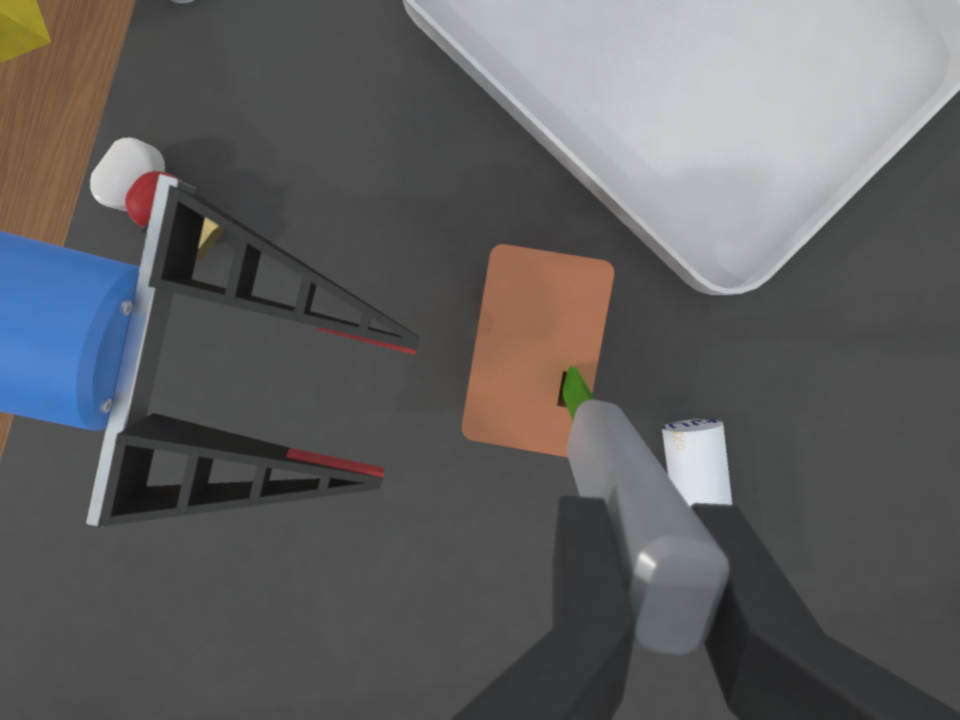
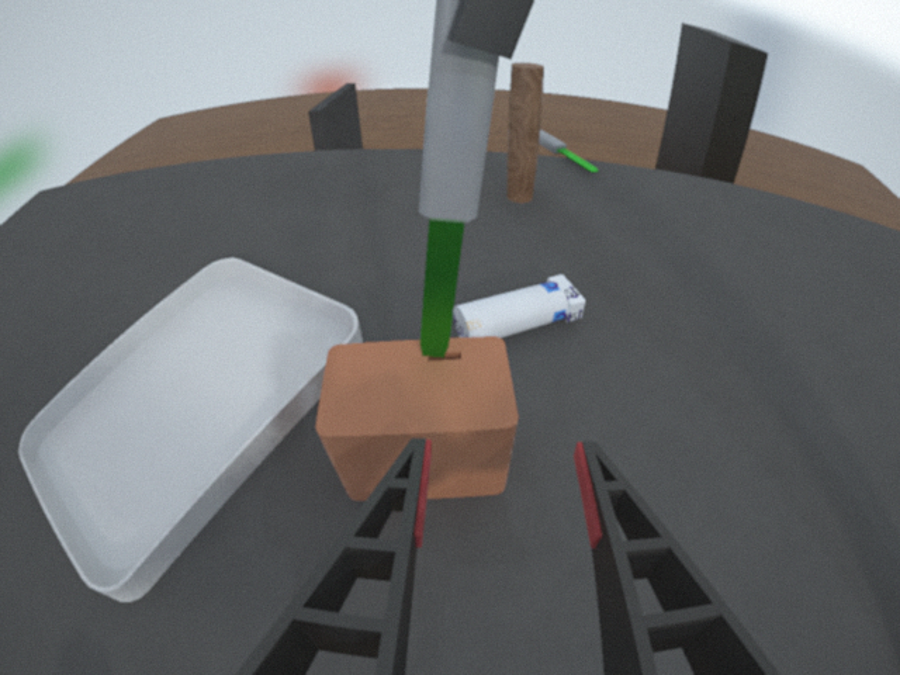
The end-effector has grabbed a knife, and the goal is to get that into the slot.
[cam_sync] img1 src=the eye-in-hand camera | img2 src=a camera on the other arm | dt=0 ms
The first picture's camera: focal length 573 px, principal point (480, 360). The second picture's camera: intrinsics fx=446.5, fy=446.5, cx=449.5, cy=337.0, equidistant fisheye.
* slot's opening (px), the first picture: (565, 389)
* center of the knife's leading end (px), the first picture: (567, 377)
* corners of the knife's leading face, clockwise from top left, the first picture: (569, 365), (571, 366), (565, 388), (563, 388)
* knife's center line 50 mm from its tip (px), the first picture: (583, 411)
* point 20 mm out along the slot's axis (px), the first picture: (569, 395)
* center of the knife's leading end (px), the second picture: (433, 355)
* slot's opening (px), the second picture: (444, 356)
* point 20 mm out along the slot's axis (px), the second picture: (443, 325)
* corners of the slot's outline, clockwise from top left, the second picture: (428, 353), (460, 351), (461, 359), (428, 361)
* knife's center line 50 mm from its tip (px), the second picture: (442, 264)
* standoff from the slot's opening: 0.8 mm
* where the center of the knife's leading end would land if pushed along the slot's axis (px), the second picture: (433, 357)
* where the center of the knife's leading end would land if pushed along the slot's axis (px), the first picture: (567, 377)
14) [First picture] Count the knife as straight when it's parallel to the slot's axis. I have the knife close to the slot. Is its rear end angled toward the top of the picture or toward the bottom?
Bottom
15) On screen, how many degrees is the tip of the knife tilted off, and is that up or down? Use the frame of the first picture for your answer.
7°, up
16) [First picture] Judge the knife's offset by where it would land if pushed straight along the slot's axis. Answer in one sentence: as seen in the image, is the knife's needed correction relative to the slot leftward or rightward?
Its needed correction is leftward.
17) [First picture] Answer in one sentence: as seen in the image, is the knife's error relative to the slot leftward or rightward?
Its error is rightward.
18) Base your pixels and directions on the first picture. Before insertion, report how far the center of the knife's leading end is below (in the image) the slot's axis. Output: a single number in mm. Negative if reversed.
-5.2
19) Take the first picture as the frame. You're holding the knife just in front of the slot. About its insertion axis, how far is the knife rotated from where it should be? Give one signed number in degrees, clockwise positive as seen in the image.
+3°
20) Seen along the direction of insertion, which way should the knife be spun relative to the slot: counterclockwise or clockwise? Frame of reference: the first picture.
It should be spun counterclockwise.
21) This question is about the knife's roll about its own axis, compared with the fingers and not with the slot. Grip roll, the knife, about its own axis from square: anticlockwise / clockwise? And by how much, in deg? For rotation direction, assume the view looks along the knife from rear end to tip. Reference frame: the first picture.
clockwise, 10°
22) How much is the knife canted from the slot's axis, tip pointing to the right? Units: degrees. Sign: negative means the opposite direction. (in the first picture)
-1
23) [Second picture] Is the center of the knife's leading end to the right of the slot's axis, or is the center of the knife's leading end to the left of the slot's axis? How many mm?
left, 5.3 mm
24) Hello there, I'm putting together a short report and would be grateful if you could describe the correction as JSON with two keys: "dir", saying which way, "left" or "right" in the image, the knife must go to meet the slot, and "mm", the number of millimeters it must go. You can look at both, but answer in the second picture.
{"dir": "right", "mm": 5.3}
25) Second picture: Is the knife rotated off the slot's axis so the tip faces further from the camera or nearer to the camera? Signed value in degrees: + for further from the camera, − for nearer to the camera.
-3
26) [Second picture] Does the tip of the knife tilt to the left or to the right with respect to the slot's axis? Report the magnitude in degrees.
left, 7°
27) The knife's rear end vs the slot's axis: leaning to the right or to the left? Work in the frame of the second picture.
right
